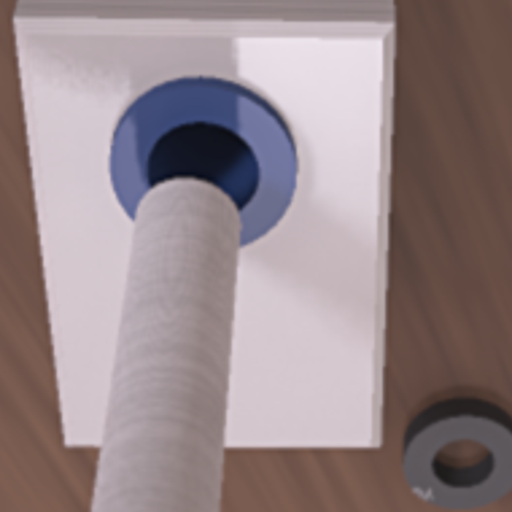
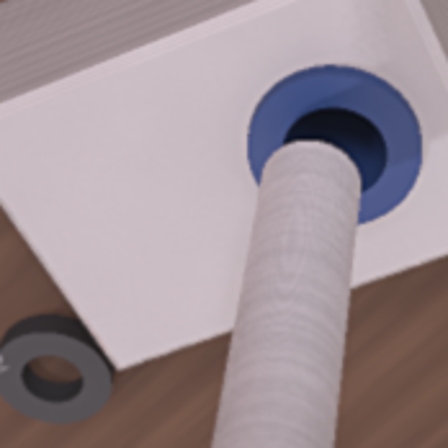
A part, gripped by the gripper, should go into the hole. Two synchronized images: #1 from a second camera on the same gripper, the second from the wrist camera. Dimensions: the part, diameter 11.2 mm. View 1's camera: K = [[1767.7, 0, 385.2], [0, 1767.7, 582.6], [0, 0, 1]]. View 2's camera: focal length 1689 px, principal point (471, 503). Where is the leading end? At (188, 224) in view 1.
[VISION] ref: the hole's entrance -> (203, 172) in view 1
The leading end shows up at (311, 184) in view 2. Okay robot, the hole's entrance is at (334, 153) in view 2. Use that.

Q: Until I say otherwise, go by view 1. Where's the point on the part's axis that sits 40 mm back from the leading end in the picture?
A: (160, 474)
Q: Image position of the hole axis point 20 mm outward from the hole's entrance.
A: (194, 275)
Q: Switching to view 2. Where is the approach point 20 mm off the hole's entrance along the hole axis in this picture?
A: (329, 253)
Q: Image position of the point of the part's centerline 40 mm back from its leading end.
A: (277, 413)
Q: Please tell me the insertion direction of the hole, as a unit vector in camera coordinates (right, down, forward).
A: [-0.03, -0.69, 0.73]
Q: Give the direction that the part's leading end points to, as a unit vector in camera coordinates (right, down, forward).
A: [0.01, -0.69, 0.73]
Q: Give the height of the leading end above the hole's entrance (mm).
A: 7 mm
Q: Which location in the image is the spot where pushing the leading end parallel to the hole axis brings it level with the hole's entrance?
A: (313, 150)
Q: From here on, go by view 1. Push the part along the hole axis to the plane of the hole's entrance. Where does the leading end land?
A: (191, 189)
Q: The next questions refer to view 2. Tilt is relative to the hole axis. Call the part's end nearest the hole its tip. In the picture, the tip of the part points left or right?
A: right
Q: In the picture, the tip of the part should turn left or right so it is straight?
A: left
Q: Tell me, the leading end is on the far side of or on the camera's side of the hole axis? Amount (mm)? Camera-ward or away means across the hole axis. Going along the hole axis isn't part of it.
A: 0 mm
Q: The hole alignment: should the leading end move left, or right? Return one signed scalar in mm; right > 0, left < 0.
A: +2
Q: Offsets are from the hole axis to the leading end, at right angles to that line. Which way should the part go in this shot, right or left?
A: It should go right.
